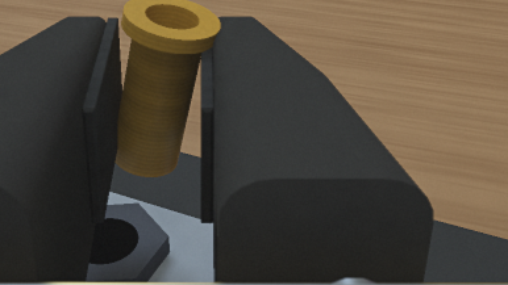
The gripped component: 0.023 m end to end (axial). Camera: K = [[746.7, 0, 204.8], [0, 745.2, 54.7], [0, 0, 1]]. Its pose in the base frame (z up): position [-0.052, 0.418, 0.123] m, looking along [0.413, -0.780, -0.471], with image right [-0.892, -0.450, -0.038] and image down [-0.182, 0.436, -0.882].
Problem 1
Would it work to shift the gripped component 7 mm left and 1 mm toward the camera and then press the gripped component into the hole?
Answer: No. Tilt the gripped component's top 13° left, pivoting on its lower end. Then make that move, and push it straight in.
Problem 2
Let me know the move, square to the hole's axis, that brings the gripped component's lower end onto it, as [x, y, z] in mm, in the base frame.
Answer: [5.3, 4.8, 0.0]
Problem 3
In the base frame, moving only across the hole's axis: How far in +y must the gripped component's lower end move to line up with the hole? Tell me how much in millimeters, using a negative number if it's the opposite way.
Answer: 5
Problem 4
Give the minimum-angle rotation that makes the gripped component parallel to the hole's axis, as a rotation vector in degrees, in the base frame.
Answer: [-6, 12, 0]
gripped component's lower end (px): (144, 156)
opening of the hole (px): (105, 240)
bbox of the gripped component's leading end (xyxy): [112, 137, 177, 177]
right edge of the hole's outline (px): (138, 235)
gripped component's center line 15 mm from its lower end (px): (162, 66)
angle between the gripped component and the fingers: 89°
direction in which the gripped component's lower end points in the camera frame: [-0.19, 0.87, 0.45]
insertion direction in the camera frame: [0.04, 0.88, 0.47]
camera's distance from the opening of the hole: 11.6 cm
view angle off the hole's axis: 49°
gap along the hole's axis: 14 mm
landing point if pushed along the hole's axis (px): (151, 230)
